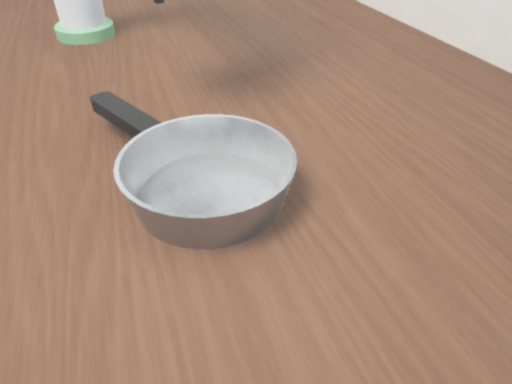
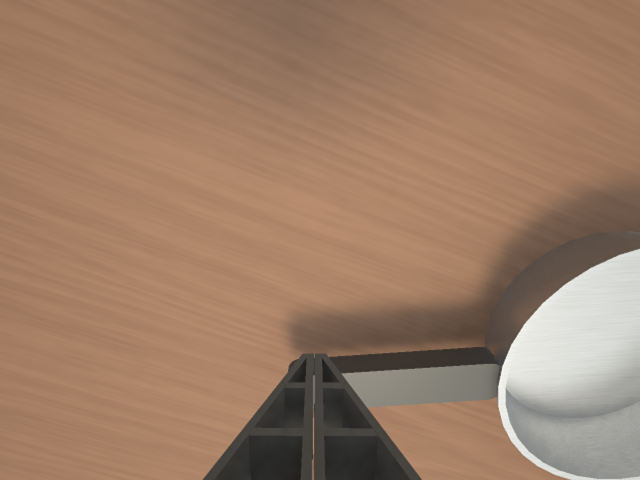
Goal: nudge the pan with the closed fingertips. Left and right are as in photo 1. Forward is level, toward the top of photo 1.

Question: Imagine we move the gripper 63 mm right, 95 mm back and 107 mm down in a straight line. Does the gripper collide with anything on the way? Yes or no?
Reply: Yes
